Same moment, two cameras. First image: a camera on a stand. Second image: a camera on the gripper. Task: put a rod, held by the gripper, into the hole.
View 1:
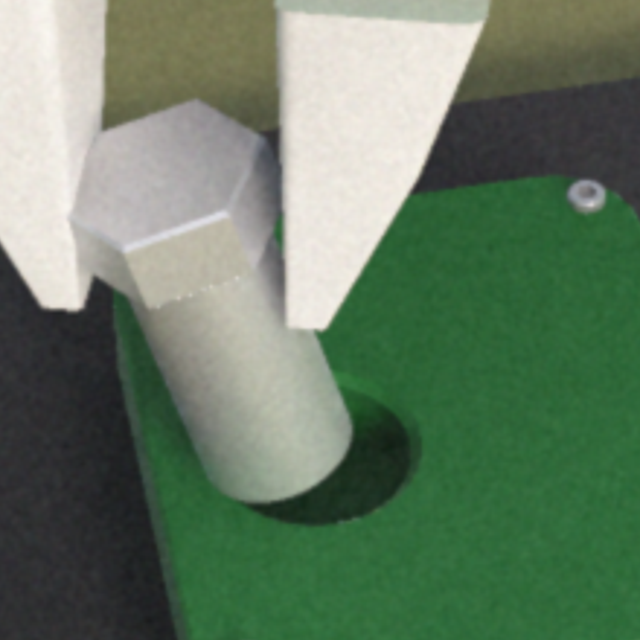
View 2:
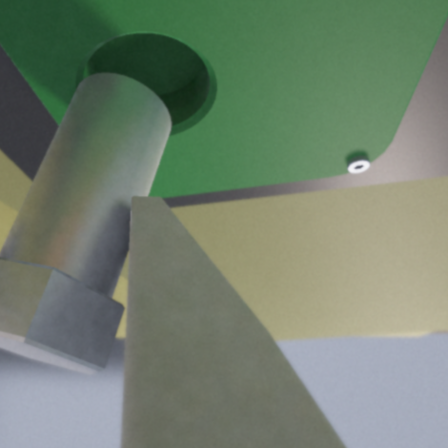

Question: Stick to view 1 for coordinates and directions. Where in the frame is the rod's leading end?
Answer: x=277, y=445
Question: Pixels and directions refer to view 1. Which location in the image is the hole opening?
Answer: x=316, y=446
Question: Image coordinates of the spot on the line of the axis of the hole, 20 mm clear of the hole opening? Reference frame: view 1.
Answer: x=312, y=320
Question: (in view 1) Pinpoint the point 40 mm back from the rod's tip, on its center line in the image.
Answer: x=166, y=184
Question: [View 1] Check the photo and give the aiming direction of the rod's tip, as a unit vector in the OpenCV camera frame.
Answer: [0.30, 0.72, 0.62]
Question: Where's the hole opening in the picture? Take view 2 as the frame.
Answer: x=146, y=93
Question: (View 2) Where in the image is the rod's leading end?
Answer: x=123, y=114
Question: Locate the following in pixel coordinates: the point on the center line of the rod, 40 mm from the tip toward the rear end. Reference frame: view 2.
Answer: x=32, y=338
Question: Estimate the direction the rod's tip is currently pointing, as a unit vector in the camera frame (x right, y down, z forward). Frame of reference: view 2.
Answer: [0.27, -0.89, 0.36]
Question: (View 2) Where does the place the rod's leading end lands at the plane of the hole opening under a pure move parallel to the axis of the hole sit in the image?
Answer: x=123, y=102
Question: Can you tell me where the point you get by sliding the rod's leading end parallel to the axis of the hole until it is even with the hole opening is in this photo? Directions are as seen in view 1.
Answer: x=278, y=460
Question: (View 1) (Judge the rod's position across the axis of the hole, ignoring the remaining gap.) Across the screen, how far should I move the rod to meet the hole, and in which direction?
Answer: 4.2 mm to the right
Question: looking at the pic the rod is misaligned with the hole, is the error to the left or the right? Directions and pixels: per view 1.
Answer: to the left
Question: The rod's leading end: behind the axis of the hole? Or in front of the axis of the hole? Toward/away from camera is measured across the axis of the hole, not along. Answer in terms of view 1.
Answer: In front
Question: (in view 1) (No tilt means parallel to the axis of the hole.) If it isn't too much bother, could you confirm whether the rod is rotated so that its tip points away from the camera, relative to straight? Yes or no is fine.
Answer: No
